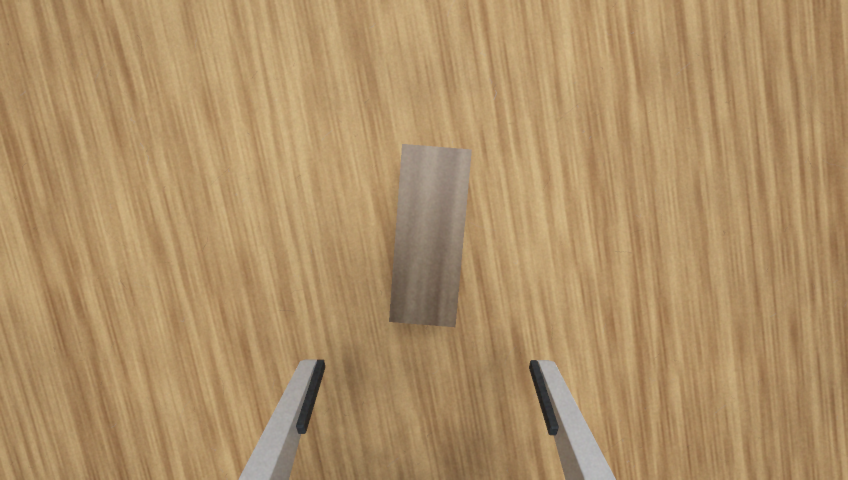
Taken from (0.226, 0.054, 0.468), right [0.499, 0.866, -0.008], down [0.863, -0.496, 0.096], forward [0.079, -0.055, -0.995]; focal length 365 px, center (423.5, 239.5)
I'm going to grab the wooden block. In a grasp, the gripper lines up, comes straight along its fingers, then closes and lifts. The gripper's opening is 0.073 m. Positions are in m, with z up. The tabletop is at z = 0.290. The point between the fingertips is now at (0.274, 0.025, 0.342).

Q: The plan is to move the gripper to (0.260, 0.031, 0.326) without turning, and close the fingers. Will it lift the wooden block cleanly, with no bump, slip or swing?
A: Yes.
